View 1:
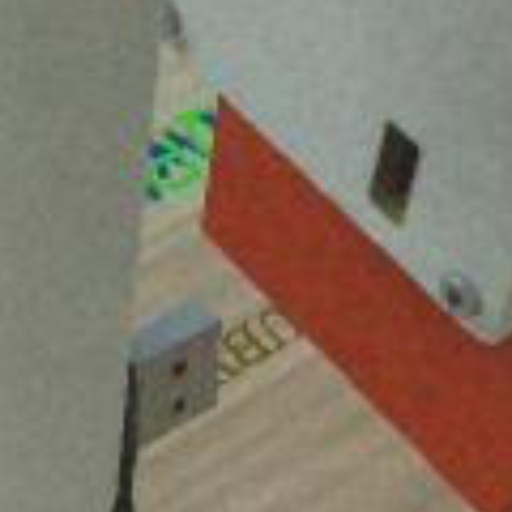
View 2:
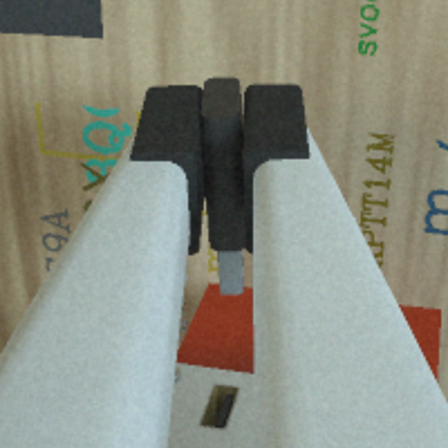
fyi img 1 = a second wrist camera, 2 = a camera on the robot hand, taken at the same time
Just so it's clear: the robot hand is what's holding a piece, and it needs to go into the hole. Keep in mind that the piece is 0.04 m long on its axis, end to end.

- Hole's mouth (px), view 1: [394, 174]
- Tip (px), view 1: [206, 352]
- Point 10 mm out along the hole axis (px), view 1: [323, 215]
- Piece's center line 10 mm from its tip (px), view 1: [132, 394]
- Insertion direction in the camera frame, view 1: [0.76, -0.52, 0.39]
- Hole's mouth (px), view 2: [220, 406]
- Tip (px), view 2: [232, 275]
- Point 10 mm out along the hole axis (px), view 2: [218, 369]
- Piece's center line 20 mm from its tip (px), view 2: [226, 192]
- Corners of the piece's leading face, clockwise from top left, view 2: [221, 256], [243, 255], [243, 294], [220, 295]
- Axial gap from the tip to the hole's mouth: 24 mm
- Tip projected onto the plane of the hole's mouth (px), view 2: [234, 366]
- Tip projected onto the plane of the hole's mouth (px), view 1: [374, 250]

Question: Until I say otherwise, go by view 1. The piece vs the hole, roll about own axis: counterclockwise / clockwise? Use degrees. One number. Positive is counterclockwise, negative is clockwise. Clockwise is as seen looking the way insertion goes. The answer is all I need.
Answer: 12.3

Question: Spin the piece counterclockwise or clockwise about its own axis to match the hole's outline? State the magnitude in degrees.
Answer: 12.3° clockwise

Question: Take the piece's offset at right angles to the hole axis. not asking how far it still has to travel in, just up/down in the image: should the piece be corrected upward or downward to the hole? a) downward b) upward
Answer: b

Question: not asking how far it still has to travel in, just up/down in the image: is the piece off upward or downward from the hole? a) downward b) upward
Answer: a

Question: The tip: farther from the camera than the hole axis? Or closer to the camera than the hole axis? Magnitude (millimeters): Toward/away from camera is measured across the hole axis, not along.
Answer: 11 mm farther

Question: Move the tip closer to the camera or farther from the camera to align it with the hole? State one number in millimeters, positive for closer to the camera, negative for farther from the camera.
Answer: 11

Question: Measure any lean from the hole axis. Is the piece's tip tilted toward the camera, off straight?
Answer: No.
